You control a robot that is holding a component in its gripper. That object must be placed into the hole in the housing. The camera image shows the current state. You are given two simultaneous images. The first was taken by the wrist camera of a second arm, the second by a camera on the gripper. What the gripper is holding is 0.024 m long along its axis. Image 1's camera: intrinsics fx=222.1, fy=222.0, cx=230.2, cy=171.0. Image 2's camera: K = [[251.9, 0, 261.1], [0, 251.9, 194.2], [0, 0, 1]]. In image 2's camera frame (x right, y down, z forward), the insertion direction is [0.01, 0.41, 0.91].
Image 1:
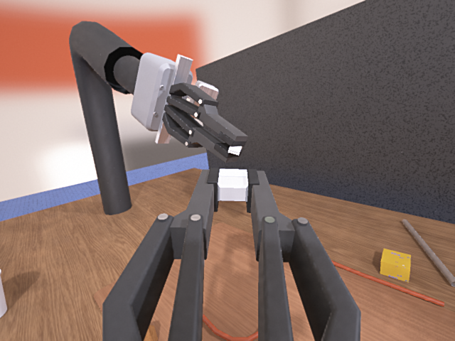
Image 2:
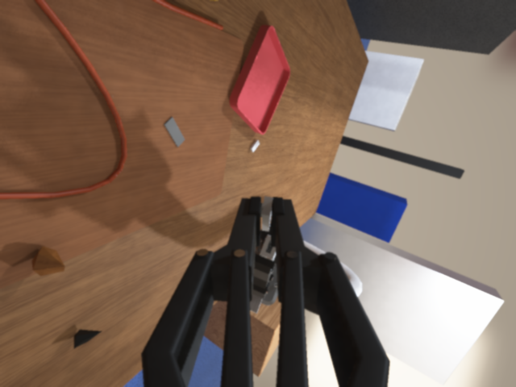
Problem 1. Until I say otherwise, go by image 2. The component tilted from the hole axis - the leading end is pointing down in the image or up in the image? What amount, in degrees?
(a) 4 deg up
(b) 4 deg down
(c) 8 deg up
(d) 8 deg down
d

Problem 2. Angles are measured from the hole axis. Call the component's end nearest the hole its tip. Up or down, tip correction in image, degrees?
Up 8°

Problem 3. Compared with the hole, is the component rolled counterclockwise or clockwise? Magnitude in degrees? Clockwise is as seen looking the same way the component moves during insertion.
13 deg counterclockwise

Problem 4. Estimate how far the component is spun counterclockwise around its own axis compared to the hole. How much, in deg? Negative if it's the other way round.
13

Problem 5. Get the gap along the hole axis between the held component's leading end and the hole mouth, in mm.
62

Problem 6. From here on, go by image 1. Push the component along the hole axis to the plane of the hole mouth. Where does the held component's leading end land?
x=233, y=181

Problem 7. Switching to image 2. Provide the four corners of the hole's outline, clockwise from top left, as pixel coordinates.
x=269, y=240, x=274, y=242, x=270, y=253, x=265, y=251

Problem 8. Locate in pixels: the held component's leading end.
x=266, y=223

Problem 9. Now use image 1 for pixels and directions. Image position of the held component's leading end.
x=233, y=151

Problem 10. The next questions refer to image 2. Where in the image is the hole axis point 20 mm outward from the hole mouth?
x=270, y=241

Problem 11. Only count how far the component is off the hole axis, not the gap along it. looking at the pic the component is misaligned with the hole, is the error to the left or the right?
to the left

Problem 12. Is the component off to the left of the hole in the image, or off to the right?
It's off to the left.

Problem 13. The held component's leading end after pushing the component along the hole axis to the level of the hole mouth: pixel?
x=266, y=244

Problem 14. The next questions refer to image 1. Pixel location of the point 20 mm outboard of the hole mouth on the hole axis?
x=233, y=165

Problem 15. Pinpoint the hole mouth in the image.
x=233, y=177

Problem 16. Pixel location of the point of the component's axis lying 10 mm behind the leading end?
x=235, y=148

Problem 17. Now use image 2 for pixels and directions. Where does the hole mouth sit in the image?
x=270, y=246

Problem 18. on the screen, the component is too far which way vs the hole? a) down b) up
b

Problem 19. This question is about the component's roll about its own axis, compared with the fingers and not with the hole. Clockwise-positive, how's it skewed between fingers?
+7°

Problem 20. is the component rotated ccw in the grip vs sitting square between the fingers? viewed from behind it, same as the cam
no

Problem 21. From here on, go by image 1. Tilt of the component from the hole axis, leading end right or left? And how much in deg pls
7 deg left

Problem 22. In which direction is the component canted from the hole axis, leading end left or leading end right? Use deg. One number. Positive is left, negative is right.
7
